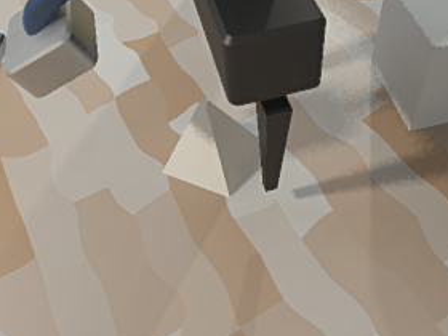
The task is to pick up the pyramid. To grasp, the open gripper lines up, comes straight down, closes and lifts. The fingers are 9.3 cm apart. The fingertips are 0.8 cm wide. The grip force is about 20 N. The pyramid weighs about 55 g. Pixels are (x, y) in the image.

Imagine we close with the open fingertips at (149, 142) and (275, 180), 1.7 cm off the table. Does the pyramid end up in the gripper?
Yes
